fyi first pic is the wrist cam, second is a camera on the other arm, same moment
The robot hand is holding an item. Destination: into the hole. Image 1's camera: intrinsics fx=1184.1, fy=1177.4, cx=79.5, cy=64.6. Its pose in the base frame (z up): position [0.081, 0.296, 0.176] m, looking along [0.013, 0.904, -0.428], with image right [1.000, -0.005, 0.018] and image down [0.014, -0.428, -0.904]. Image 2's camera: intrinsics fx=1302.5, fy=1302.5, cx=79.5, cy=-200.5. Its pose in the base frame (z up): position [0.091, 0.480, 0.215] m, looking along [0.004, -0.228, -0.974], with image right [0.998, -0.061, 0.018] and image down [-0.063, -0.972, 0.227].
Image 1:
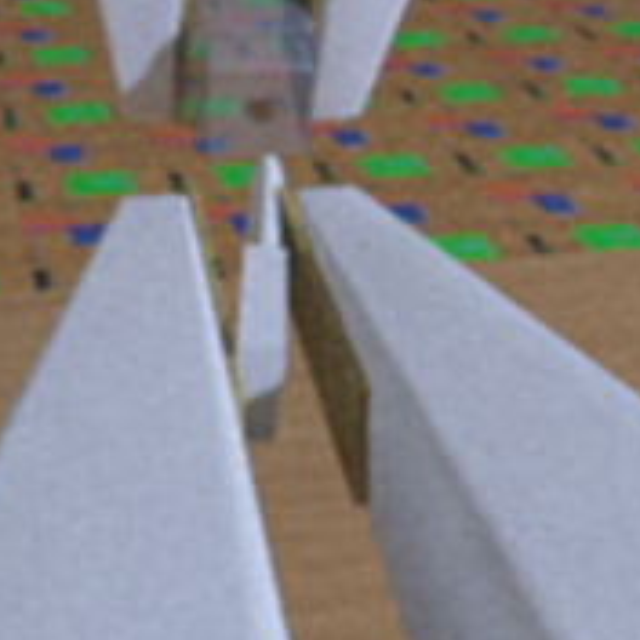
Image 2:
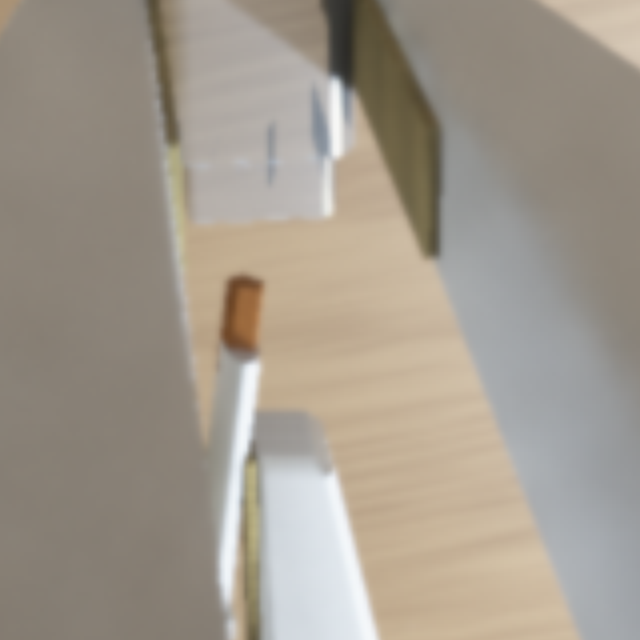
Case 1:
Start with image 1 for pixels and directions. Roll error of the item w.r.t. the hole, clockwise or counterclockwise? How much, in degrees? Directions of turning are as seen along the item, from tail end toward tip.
Unclear from this view: somewhere between 27° clockwise and 8° counterclockwise. A closer look or another angle would help.

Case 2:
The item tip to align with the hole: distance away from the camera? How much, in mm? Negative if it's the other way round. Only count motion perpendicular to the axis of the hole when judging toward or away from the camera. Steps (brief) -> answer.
Image 1: tip at (266, 172), hole at (257, 113)
Image 2: tip at (246, 281), hole at (251, 179)
Let g be the gap along the axis, d the offset away from image 1's camera, and s the offset to the right in image 1
s ≈ -0.7 mm
In image 1 it looks 6.5 mm out along the axis: 0.54 g + 0.84 d = 6.5
In image 2 it looks 8.9 mm out along the axis: 0.83 g - 0.55 d + 0.09 s = 8.9
Solving: g = 11.2 mm, d = 0.6 mm
So: -0.6

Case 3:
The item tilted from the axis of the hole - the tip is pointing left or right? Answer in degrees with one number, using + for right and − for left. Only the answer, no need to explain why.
5

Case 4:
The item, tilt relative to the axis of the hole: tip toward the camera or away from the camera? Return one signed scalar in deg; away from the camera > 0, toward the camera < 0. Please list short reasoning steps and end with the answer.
If it were straight, the item would be seen about 36° from end-on
It's seen about 20° from end-on
Its tail end leans 36 - 20 = 16° toward the camera, so its tip points away from the camera
So: 16

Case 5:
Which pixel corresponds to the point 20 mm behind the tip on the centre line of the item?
(262, 244)

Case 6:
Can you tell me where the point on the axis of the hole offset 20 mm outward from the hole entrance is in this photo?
(283, 214)

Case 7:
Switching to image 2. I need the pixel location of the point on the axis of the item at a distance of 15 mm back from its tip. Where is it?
(227, 441)

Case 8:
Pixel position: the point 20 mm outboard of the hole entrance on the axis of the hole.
(256, 367)

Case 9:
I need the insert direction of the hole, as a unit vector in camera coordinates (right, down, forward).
[-0.06, -0.95, -0.30]

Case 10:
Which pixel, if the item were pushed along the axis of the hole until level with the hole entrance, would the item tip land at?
(244, 175)

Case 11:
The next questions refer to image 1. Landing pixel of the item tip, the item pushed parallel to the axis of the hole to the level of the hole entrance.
(252, 118)
